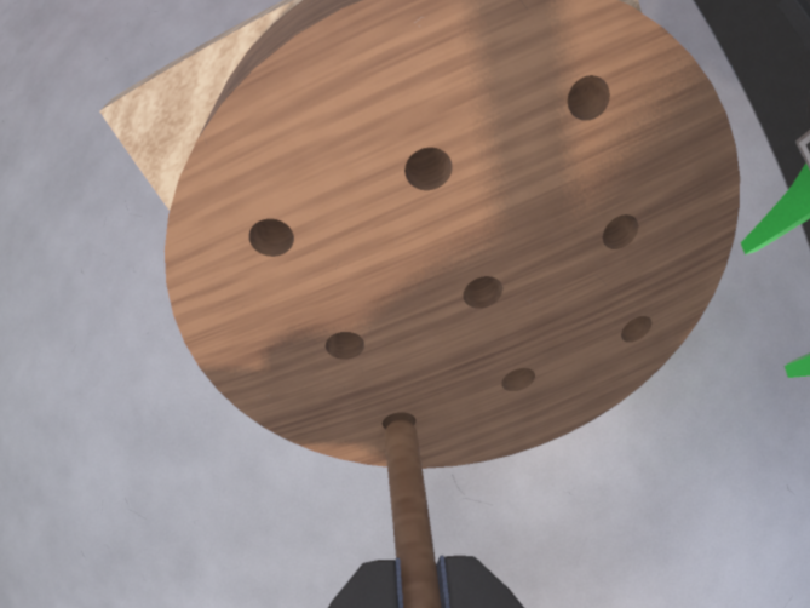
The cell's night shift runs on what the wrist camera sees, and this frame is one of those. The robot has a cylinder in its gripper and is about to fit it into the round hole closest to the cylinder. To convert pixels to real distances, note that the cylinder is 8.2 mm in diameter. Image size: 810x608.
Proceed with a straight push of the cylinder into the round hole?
Yes. It's lined up and straight, so slide it straight in.

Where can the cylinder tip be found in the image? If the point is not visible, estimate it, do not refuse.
(399, 423)

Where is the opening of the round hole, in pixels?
(399, 422)

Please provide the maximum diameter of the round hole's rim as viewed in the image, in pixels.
34 px

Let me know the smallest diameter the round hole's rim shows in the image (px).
20 px

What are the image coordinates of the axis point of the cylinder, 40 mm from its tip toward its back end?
(416, 566)

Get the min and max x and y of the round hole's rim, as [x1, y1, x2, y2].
[382, 412, 415, 432]

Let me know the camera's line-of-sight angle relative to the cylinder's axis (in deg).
53°

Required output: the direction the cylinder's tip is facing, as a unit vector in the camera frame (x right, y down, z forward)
[0.00, -0.50, 0.86]

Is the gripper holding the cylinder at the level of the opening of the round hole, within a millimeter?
Yes

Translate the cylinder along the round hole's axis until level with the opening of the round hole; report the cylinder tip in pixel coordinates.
(399, 422)
